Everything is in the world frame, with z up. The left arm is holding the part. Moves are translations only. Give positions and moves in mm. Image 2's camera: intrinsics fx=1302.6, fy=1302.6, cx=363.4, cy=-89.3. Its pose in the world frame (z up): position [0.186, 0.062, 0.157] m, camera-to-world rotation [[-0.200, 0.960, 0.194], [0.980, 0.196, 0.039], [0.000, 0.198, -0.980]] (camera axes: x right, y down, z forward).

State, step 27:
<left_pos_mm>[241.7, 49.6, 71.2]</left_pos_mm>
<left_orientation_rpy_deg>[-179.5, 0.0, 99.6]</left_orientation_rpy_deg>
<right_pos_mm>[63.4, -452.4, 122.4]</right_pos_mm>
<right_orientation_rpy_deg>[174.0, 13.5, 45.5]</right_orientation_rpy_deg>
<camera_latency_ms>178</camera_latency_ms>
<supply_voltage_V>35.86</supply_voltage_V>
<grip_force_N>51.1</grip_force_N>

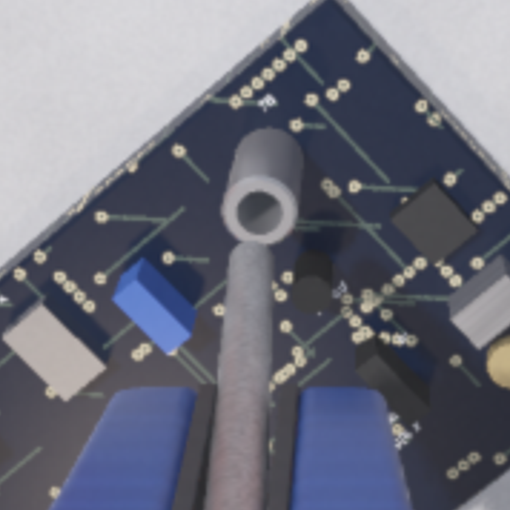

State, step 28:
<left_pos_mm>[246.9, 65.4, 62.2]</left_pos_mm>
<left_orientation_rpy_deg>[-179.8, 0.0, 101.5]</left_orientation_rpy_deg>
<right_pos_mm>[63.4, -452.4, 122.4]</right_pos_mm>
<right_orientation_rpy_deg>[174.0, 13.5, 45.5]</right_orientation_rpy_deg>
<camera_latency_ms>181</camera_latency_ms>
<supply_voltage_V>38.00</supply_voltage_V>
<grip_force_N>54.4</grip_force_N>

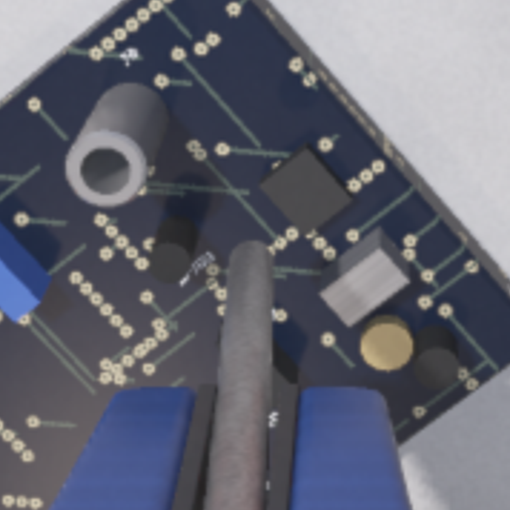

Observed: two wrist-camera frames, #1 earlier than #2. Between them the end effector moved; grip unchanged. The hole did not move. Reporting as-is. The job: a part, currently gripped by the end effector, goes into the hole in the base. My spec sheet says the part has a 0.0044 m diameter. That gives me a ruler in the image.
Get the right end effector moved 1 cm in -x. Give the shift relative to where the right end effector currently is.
[-10.0, 0.0, 0.0]
